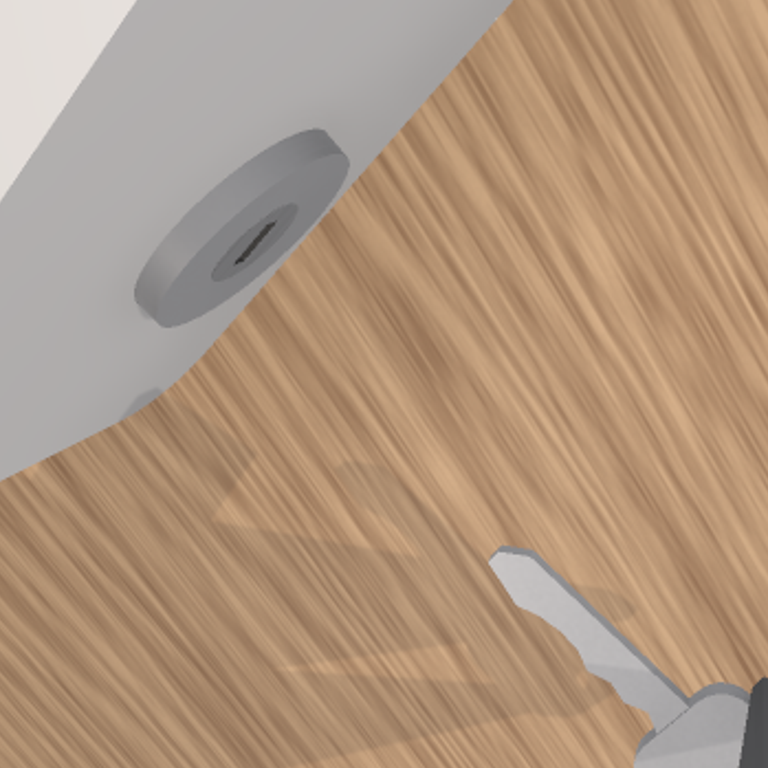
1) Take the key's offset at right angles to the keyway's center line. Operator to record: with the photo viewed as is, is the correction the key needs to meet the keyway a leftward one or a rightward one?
Rightward
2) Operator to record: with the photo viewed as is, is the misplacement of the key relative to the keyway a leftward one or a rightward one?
Leftward
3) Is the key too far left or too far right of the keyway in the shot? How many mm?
Left, 3.4 mm
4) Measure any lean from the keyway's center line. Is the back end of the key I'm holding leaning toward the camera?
No.
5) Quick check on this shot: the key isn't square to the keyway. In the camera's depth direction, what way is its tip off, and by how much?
Toward the camera, 2°
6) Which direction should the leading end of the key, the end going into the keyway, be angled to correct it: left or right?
right
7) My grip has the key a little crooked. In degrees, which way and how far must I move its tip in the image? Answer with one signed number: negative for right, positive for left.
-5°
